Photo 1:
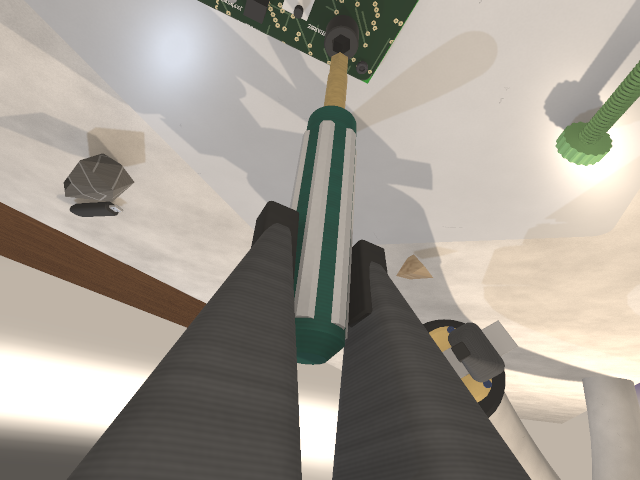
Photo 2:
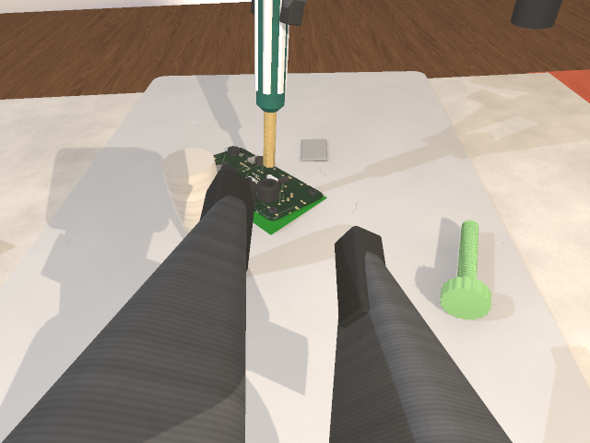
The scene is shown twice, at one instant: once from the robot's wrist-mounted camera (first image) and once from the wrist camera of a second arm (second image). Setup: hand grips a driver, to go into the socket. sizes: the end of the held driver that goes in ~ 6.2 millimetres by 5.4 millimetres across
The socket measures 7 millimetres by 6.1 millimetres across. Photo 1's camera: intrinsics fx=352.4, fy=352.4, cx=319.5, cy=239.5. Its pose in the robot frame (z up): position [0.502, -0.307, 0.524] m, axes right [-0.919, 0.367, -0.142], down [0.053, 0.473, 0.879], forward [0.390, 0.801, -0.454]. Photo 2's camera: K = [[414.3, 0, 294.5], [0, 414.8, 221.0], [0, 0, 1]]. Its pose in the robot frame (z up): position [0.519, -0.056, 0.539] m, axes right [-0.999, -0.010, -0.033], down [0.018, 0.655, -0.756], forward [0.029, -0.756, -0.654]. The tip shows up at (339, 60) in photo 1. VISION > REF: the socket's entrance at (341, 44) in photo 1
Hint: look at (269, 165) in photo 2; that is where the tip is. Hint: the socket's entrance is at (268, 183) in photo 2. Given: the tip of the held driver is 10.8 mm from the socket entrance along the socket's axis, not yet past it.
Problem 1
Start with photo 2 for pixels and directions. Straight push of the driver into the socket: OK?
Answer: No. Turn the driver 6° anticlockwise, as seen from its rear end. Then guide it straight in.
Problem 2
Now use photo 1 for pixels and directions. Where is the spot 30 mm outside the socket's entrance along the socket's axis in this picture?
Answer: (336, 94)
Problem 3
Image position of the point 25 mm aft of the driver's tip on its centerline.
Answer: (334, 108)
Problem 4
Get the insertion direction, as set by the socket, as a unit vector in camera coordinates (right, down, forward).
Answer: [0.08, -0.81, 0.58]
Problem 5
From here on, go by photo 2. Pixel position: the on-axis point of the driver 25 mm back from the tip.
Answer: (270, 120)
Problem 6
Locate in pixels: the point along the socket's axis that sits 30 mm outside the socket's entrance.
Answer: (270, 131)
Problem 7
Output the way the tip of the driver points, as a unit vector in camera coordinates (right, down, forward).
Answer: [-0.05, 0.81, 0.59]
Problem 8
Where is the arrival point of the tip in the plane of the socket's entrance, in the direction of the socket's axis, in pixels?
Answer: (268, 183)
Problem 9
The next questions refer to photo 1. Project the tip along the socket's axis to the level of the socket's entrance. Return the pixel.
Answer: (341, 44)
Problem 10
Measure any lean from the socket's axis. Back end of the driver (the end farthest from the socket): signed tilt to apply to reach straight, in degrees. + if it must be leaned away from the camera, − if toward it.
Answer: -2°
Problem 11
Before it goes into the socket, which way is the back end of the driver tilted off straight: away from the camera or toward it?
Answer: The back end is tilted 2° away from the camera.
